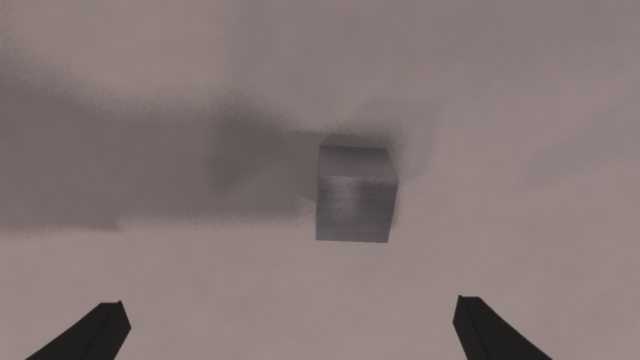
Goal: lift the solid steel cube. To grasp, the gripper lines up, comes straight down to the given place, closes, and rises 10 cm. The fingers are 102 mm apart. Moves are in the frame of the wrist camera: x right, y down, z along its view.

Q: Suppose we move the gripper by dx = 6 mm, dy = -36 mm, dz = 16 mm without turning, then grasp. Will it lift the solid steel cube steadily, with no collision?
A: Yes

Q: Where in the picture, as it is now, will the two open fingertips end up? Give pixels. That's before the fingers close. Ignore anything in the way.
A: [167, 197] and [454, 192]

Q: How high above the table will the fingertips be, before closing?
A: 10 mm
